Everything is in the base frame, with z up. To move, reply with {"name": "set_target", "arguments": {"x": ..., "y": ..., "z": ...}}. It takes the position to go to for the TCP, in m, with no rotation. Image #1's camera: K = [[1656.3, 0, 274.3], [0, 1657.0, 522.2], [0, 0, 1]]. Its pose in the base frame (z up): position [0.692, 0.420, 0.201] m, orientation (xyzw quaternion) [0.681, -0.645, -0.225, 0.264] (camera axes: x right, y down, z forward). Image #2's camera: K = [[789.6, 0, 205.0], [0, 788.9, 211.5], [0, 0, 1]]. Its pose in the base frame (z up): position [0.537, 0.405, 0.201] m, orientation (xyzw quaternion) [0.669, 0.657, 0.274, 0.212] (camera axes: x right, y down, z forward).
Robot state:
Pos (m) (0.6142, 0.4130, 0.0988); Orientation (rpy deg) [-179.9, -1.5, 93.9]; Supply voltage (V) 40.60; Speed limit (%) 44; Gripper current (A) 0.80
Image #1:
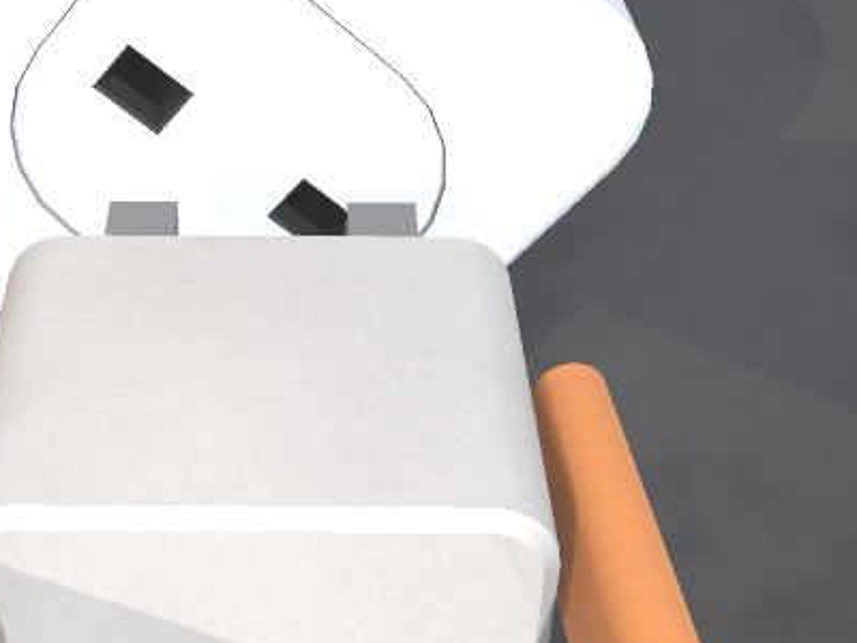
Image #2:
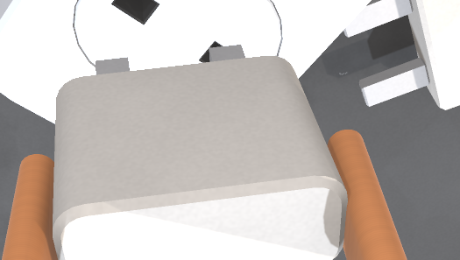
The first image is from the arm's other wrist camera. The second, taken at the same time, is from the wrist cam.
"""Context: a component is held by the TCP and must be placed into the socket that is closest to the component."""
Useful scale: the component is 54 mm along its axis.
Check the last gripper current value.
0.80 A

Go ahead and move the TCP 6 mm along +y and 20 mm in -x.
{"name": "set_target", "arguments": {"x": 0.5942, "y": 0.4190, "z": 0.0988}}
